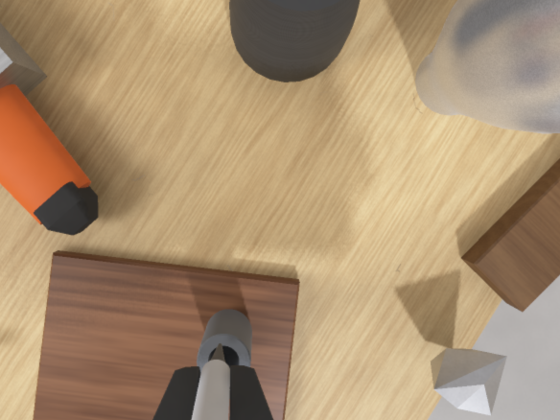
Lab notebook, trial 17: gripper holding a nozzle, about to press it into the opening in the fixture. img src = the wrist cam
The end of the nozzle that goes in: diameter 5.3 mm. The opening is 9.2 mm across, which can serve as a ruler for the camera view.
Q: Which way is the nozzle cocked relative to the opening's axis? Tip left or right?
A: Left
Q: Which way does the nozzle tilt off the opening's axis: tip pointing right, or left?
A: Left
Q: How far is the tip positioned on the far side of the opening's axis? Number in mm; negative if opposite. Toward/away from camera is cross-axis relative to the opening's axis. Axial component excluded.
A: -5.4
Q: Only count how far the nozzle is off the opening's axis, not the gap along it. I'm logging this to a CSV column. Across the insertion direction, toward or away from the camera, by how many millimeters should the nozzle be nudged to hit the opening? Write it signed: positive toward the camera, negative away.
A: -5.4
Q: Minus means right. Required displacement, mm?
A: -2.0 mm
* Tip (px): x=220, y=345
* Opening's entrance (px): x=223, y=361
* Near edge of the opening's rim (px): x=226, y=346
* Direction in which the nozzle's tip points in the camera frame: [-0.01, 0.00, 1.00]
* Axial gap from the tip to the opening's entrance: 2.2 mm
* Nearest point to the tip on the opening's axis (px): x=223, y=364
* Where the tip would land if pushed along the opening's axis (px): x=220, y=341
